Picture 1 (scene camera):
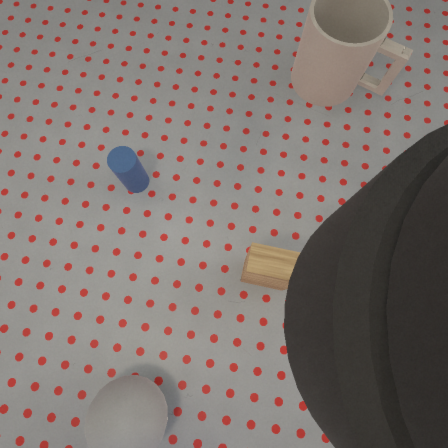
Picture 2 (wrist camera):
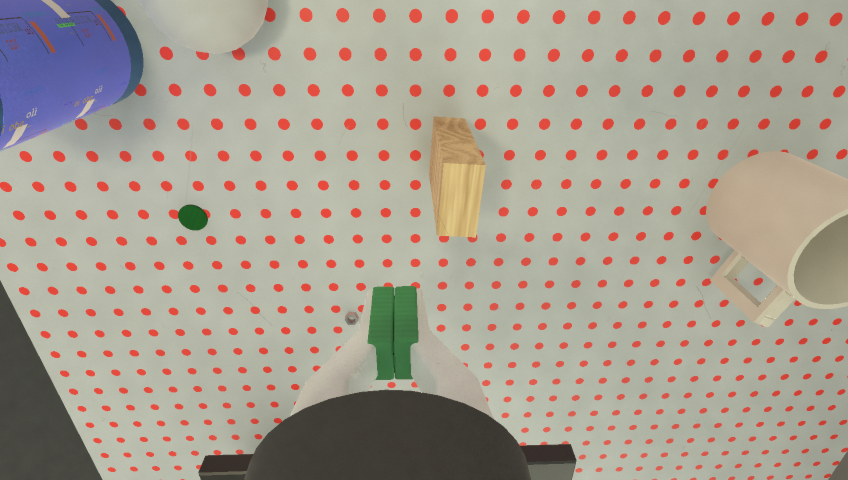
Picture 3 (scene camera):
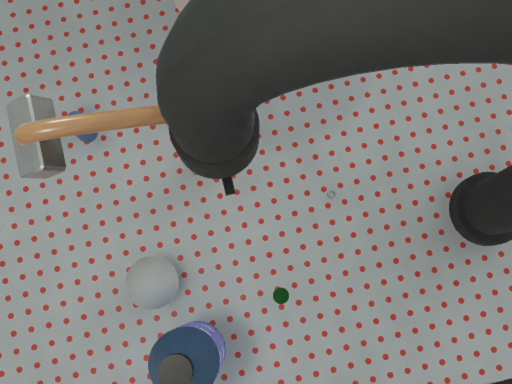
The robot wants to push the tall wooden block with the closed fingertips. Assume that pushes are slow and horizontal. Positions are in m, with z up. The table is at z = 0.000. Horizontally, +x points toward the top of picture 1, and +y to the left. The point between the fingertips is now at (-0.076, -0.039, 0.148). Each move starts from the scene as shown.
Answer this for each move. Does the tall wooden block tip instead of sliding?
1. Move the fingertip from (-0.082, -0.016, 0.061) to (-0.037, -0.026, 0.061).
Yes
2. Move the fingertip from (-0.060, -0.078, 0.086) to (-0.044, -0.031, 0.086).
Yes
